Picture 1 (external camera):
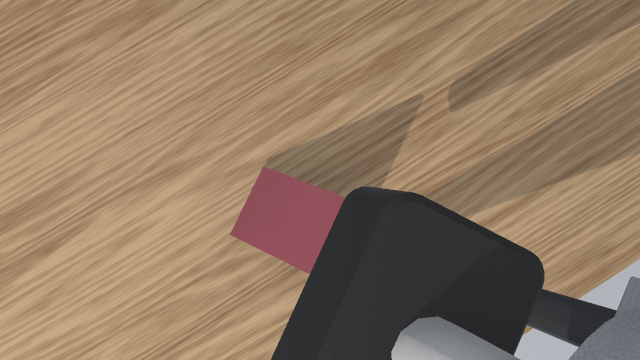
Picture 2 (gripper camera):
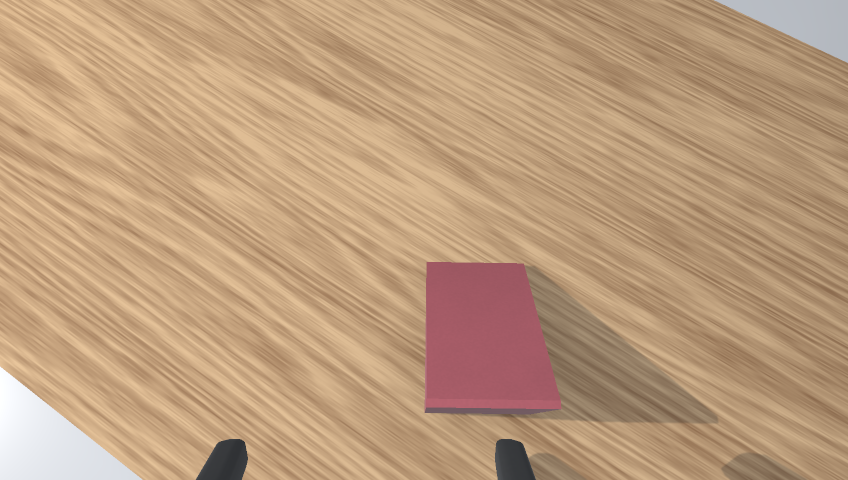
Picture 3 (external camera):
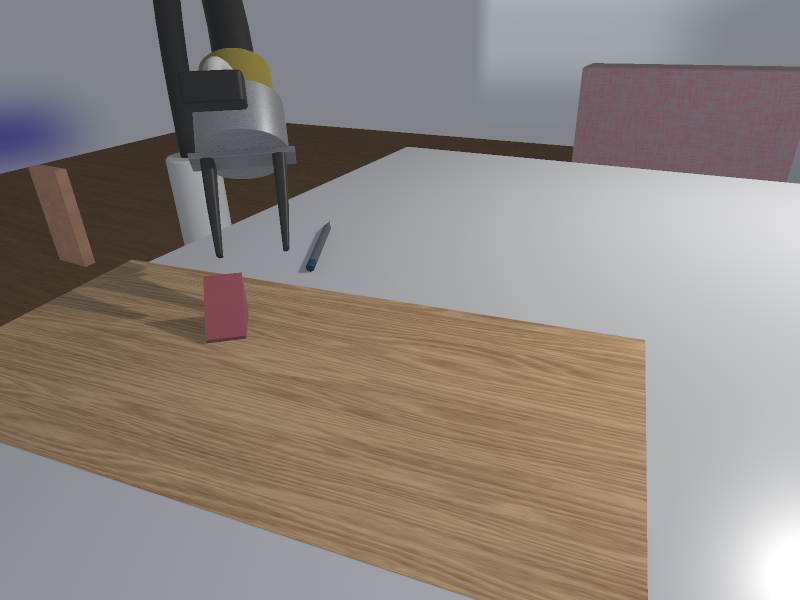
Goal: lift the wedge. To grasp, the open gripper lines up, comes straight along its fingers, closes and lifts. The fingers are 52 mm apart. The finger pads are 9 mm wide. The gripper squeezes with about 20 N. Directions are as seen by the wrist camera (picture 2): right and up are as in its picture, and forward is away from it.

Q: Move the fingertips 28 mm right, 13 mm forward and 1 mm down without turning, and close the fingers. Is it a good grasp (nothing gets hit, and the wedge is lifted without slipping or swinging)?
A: No
